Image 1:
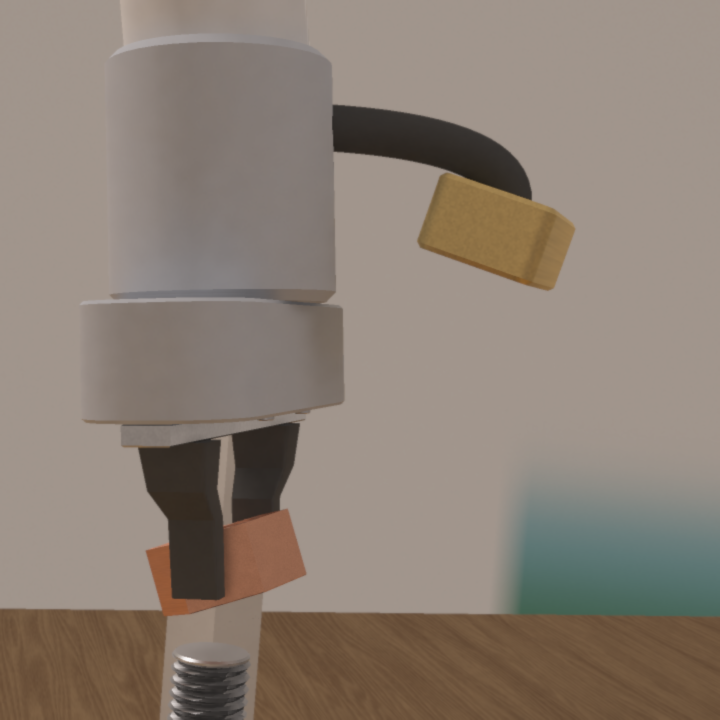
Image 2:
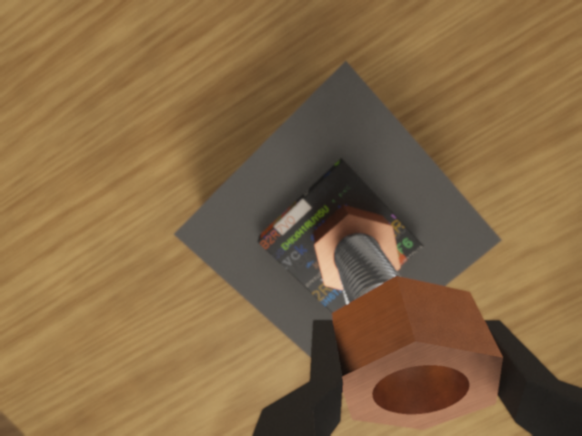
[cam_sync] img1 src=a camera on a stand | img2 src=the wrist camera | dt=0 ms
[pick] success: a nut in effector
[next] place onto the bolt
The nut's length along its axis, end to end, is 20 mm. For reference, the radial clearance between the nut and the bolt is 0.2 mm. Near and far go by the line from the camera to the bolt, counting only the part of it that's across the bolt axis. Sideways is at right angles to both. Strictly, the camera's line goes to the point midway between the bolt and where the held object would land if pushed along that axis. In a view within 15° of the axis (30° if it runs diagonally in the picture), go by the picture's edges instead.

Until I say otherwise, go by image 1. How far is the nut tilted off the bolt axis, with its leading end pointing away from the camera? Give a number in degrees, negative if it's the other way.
-8

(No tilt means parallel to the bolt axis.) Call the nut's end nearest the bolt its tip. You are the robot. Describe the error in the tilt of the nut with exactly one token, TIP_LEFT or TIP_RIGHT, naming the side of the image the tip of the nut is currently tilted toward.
TIP_RIGHT

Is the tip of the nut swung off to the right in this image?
Yes.

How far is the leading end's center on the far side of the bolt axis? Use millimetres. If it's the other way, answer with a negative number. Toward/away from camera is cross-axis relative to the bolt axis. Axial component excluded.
-2.4
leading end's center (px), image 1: [235, 595]
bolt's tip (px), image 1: [212, 651]
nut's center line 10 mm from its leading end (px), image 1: [226, 563]
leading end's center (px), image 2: [401, 325]
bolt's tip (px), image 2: [385, 313]
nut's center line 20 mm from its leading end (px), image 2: [419, 390]
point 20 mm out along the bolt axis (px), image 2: [401, 347]
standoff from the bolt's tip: 17.8 mm
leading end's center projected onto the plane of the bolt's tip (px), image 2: [387, 297]
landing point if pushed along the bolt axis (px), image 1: [230, 654]
